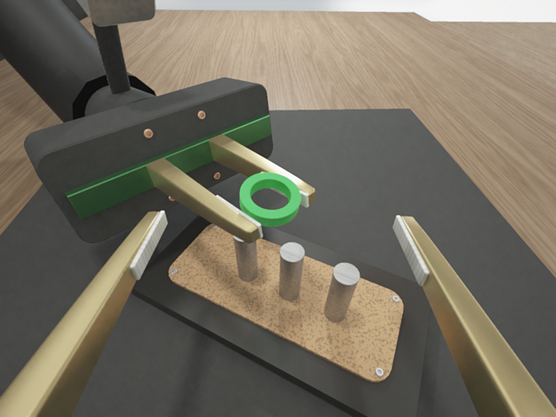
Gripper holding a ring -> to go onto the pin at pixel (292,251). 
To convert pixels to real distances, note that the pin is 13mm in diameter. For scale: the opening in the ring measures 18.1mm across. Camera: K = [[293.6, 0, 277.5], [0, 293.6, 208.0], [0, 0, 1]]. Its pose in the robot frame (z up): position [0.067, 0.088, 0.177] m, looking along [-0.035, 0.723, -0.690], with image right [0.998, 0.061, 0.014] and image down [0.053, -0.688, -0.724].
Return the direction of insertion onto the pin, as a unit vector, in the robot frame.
[0.00, 0.00, -1.00]
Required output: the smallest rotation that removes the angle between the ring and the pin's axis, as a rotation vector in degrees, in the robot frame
[-7, -6, 0]
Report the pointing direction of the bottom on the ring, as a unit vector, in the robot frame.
[-0.10, 0.13, -0.99]
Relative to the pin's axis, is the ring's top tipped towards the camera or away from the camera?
Towards
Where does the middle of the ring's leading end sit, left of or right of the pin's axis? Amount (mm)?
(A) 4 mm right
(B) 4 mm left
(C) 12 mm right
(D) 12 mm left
D
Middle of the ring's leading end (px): x=269, y=202
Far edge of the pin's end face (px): x=292, y=242
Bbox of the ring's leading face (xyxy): [239, 181, 298, 226]
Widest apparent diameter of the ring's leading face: 59 px
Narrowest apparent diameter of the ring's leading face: 45 px
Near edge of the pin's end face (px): x=292, y=261
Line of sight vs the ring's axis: 40°
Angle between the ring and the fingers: 108°
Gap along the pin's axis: 34 mm
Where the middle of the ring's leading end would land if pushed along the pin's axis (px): x=269, y=250
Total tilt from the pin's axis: 9°
